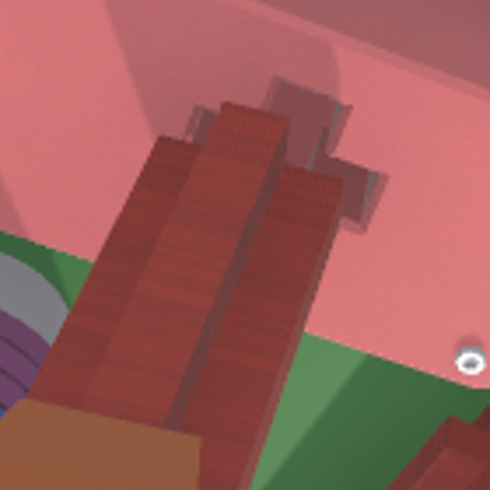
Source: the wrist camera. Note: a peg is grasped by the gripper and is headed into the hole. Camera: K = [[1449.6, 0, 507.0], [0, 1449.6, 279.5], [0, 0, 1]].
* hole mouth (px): [281, 172]

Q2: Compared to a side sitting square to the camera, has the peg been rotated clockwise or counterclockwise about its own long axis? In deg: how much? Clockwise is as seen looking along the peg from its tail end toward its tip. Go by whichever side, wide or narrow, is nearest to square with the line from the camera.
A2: counterclockwise, 13.2 degrees
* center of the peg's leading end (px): [251, 180]

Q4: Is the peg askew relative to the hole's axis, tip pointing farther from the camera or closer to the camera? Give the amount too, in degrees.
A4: closer, 9.9 degrees

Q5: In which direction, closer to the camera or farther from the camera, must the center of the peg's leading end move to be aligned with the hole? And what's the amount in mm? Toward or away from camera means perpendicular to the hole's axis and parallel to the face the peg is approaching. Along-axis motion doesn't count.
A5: farther, 0.1 mm
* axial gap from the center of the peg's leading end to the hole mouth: 3.8 mm
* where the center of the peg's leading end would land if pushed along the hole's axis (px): [256, 163]
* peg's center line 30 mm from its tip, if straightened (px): [203, 339]

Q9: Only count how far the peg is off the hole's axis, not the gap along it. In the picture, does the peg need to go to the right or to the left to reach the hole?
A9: It needs to go to the right.

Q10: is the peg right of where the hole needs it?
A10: no

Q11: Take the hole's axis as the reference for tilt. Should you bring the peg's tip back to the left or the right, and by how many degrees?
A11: The left, 4.4°

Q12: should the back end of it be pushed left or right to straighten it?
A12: right

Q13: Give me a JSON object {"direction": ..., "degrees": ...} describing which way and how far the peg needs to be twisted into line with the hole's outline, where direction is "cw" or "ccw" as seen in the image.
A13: {"direction": "cw", "degrees": 11.6}

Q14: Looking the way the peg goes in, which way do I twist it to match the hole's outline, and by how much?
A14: Clockwise, 11.6°
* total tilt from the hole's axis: 10.8 degrees
